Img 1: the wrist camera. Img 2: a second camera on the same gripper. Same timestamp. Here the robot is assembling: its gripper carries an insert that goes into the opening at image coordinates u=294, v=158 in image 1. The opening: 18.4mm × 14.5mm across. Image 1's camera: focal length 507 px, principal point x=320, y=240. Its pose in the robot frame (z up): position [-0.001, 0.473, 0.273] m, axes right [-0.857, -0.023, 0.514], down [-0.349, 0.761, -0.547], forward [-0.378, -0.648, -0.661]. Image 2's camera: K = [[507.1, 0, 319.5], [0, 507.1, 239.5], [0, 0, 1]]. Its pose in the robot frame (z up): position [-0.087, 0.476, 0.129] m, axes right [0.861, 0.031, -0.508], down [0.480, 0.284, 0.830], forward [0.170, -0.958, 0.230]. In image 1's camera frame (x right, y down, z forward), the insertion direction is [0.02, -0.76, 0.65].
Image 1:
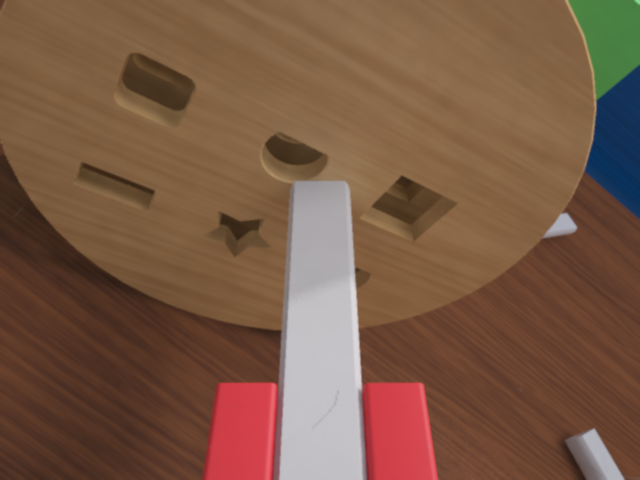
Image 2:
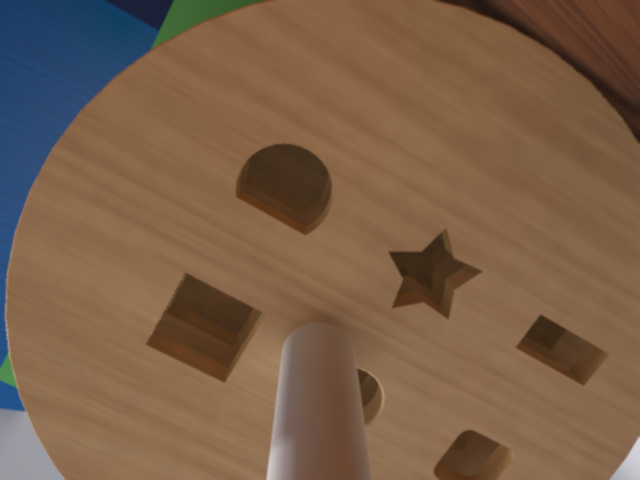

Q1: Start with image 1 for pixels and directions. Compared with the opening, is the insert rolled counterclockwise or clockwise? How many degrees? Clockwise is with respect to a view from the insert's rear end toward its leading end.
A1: 31° counterclockwise

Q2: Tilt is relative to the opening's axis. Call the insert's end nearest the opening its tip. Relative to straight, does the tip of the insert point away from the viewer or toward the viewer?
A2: away

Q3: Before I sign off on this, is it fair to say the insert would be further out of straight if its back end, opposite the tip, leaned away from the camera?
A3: No

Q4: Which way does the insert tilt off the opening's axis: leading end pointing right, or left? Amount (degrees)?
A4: 1° left

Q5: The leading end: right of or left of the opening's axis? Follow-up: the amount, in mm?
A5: 7.8 mm right

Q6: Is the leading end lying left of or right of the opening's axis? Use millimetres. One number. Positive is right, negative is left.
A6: 7.8

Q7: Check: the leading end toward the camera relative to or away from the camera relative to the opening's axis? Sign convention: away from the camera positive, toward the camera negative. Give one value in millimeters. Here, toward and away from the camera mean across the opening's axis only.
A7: 12.9

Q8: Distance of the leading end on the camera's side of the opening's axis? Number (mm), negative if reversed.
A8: -12.9
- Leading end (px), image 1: x=319, y=194
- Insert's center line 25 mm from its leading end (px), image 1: x=319, y=258
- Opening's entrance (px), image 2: x=346, y=400
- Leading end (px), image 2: x=318, y=354
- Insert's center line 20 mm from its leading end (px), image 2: x=318, y=406
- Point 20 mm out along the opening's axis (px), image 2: x=354, y=454
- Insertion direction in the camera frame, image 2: [-0.03, -0.28, 0.96]
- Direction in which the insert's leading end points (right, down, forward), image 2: [-0.01, -0.32, 0.95]
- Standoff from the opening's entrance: 0.5 mm
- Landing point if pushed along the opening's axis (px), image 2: x=318, y=353
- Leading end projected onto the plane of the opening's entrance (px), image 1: x=320, y=193
